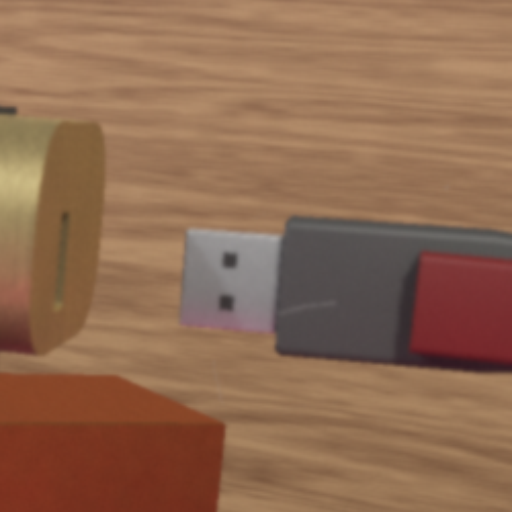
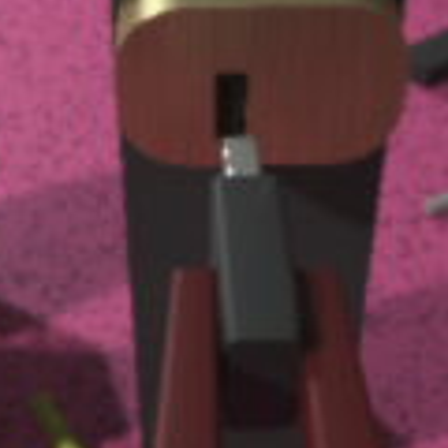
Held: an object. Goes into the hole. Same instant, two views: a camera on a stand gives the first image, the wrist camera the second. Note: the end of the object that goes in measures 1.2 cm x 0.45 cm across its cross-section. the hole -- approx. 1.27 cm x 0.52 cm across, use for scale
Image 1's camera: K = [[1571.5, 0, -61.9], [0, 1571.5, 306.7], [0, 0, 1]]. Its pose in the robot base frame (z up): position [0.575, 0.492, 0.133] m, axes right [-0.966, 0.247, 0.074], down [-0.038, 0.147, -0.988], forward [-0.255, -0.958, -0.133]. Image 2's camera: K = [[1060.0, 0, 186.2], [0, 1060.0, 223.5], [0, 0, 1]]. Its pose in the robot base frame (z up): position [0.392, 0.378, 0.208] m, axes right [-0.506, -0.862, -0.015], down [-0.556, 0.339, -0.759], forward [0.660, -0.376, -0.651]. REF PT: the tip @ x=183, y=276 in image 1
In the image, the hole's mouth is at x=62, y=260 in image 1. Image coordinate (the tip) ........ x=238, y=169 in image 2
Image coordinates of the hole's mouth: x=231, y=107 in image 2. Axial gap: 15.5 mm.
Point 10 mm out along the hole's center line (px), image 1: x=139, y=268
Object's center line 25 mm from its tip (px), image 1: x=389, y=292
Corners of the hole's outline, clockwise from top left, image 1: x=62, y=212, x=70, y=210, x=62, y=307, x=53, y=312
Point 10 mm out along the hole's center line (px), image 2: x=233, y=144
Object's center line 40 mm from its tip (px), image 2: x=260, y=372
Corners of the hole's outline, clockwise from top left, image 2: x=214, y=73, x=248, y=72, x=246, y=139, x=214, y=140
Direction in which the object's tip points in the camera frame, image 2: [-0.03, -0.63, 0.77]
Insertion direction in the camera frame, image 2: [0.00, -0.65, 0.76]
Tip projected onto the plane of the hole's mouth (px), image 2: x=234, y=109
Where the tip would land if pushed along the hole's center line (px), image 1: x=62, y=264

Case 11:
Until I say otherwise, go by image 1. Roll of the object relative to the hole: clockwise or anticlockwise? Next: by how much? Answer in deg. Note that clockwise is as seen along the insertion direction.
Clockwise, 1 degree

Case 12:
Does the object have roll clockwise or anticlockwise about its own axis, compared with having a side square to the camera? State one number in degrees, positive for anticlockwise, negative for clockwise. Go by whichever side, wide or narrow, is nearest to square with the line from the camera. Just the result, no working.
+5

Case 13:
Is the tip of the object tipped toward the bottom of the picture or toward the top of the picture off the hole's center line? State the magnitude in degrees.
Down, 1 degree

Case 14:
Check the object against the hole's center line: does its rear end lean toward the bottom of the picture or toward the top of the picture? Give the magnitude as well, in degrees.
Up, 1 degree

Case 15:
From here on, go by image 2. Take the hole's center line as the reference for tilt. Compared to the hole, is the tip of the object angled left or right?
Left.

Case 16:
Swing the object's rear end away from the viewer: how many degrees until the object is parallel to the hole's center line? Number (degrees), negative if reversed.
+1
